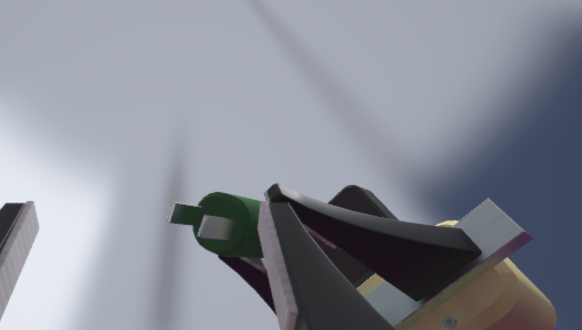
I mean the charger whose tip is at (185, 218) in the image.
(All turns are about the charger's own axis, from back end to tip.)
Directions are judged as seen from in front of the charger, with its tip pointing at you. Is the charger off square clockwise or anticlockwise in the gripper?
anticlockwise
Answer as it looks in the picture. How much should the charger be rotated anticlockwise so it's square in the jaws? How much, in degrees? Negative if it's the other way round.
-29
